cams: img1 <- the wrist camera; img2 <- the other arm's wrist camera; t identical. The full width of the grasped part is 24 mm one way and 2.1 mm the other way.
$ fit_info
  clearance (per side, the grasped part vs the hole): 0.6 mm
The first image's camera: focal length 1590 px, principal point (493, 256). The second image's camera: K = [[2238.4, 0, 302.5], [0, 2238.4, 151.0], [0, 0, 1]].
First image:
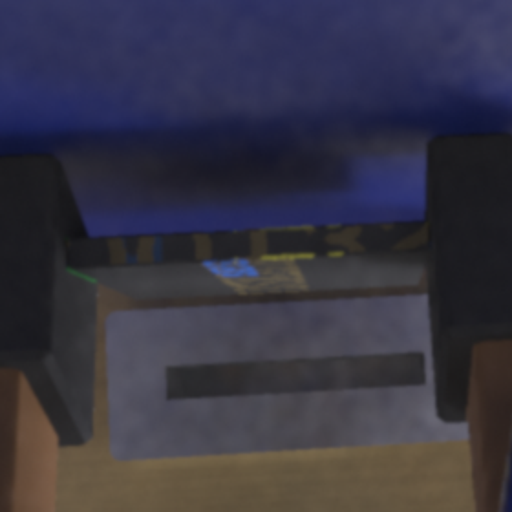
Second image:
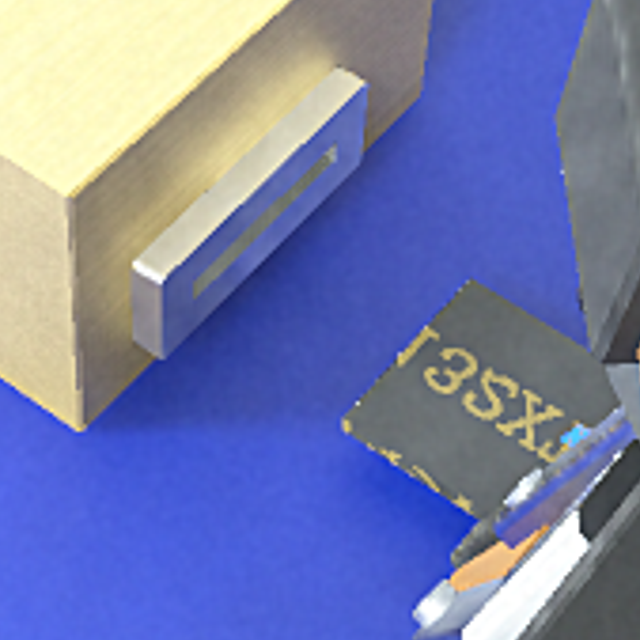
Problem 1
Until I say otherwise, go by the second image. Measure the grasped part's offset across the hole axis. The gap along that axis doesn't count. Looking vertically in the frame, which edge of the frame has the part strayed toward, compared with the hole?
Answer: The bottom edge

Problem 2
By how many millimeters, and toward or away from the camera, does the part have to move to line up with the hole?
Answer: 6.9 mm toward the camera.

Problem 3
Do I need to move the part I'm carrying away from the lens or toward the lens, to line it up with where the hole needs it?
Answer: I need to move it toward the lens.
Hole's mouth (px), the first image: (296, 375)
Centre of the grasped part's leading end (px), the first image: (277, 280)
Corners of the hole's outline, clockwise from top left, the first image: (165, 366), (424, 351), (426, 385), (166, 400)
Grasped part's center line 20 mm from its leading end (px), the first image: (262, 260)
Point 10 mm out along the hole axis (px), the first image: (291, 374)
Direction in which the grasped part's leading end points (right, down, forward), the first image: [-0.08, 0.09, 0.99]
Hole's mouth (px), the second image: (266, 219)
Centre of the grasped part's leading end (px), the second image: (406, 351)
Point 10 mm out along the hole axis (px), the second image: (340, 265)
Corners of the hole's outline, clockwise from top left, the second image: (194, 281), (336, 141), (334, 160), (193, 300)
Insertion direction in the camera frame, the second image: [-0.80, -0.48, 0.36]
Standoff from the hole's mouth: 19.4 mm
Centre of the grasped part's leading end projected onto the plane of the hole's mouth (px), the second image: (266, 261)
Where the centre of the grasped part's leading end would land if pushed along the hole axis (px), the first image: (289, 295)

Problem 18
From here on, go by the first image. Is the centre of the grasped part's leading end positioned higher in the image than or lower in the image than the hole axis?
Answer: Higher
